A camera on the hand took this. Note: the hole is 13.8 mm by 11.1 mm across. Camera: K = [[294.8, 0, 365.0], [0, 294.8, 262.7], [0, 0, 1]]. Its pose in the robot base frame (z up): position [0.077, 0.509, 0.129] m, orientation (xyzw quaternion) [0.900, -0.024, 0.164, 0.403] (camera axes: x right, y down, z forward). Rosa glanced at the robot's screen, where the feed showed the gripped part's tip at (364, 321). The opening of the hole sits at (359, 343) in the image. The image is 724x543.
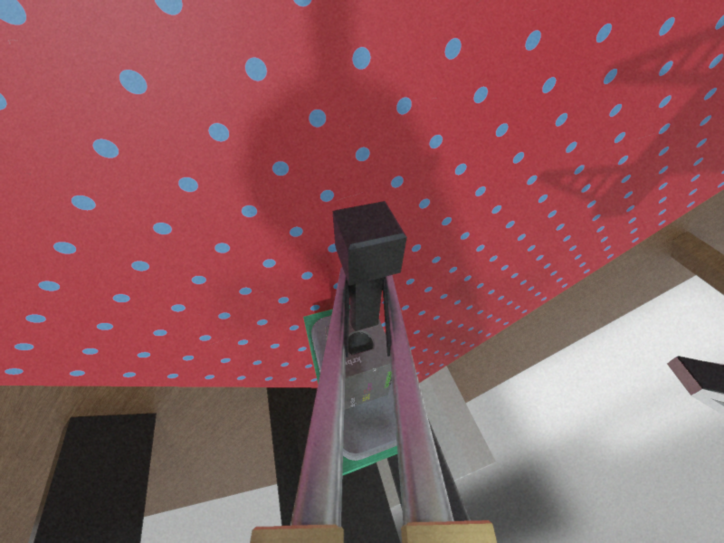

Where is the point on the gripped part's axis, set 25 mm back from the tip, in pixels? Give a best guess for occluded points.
(365, 287)
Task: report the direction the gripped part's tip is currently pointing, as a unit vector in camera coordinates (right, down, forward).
[-0.02, 0.66, 0.75]
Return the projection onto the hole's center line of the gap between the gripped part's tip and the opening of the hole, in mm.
23.8 mm
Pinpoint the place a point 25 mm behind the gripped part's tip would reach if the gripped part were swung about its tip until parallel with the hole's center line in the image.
(366, 287)
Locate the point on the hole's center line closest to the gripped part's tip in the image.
(360, 319)
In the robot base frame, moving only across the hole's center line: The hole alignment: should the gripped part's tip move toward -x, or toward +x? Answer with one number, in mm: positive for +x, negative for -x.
-1.2
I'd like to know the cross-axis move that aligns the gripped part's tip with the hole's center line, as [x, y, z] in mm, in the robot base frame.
[-1.2, -0.1, -1.4]
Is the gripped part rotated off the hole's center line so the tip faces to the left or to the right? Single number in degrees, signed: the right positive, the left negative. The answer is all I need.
+1
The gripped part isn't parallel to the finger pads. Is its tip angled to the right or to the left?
Left
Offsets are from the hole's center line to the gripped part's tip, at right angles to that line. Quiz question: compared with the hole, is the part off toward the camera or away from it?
Toward it
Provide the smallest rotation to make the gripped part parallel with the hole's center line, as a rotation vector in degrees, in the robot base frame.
[0, 0, -1]
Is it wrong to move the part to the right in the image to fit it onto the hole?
Yes
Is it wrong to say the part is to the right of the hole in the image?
No
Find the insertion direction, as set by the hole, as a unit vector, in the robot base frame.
[0.06, -1.00, 0.00]
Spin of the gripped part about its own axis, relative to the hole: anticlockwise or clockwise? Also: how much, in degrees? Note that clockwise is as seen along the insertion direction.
0°
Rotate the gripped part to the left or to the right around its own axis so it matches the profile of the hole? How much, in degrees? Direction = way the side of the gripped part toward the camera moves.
0°
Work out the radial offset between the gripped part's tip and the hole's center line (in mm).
1.9 mm
